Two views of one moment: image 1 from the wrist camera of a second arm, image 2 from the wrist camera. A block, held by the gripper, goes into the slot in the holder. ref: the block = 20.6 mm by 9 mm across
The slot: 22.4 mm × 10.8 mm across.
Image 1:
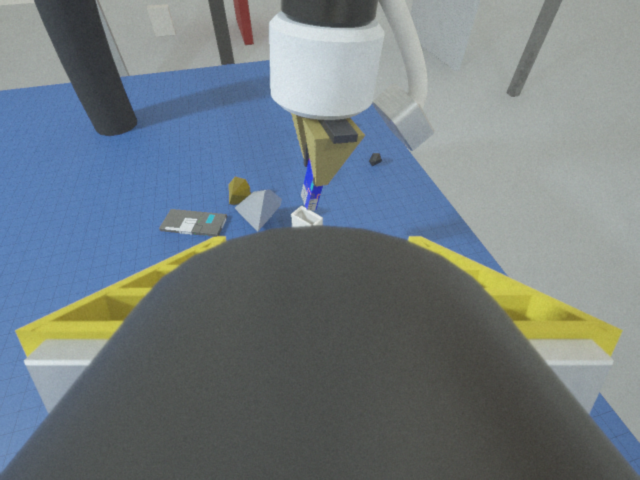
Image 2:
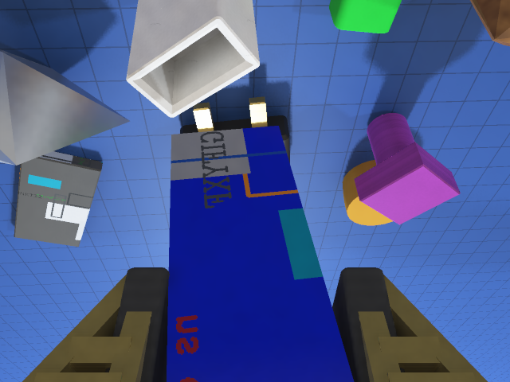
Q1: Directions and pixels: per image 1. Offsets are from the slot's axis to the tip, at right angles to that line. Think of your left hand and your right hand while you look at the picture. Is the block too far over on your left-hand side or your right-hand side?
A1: It's too far over on the right-hand side.
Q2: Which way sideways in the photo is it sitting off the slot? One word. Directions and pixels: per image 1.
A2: right
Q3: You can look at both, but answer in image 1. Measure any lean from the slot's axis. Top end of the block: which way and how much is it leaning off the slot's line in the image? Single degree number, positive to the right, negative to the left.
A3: 12°
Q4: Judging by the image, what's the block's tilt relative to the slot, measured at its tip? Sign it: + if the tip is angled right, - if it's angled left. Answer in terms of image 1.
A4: -12°
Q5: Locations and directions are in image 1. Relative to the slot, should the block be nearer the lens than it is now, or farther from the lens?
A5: Farther
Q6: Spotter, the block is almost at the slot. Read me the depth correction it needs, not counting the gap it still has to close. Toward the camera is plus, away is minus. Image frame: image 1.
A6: -6.8 mm
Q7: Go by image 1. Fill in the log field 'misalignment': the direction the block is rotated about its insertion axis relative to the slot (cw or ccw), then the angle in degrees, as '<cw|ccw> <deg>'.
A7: cw 34
